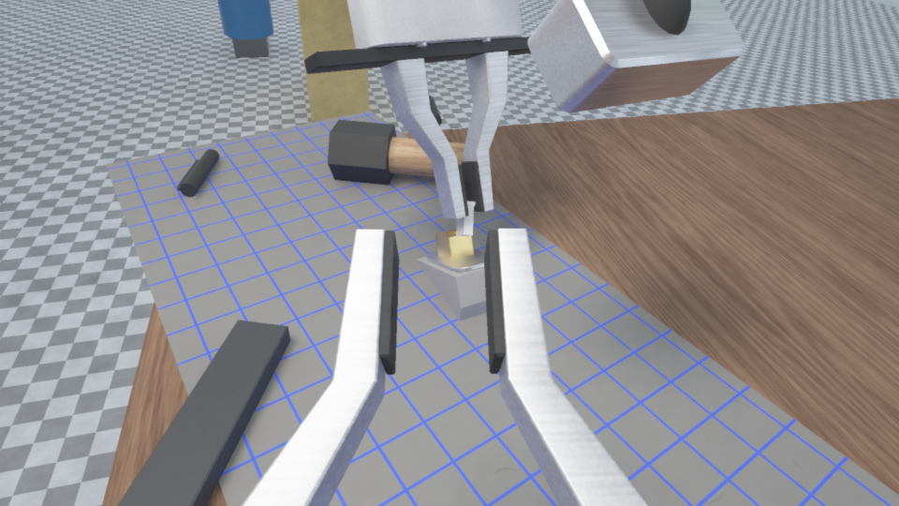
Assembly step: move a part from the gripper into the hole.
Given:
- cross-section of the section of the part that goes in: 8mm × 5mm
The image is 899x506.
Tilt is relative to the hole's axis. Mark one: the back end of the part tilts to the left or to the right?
right
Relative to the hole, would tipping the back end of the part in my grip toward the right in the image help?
No
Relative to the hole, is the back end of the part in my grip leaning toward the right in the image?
Yes
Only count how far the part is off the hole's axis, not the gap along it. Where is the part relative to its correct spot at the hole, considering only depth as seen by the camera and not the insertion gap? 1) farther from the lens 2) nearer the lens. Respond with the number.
2
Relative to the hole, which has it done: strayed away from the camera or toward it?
toward
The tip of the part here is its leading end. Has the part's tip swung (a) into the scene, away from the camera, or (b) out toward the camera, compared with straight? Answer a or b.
b
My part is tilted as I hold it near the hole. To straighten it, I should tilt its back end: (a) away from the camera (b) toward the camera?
b
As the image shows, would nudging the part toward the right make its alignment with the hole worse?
Yes
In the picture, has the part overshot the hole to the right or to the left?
It has overshot to the right.
